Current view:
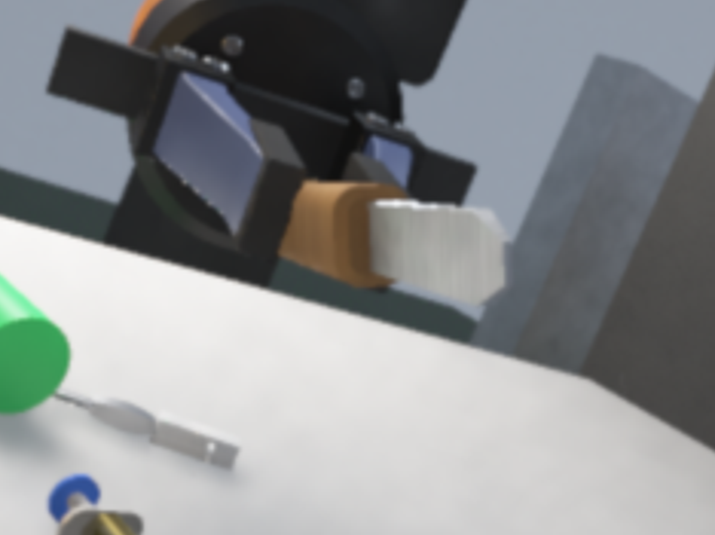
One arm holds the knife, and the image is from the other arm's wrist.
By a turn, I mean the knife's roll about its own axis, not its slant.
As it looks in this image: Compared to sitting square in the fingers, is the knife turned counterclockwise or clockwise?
counterclockwise
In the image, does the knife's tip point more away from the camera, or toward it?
toward
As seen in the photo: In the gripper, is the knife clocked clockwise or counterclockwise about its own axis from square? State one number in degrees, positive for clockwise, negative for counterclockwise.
-19
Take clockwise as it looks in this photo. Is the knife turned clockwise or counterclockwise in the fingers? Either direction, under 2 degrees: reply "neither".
counterclockwise
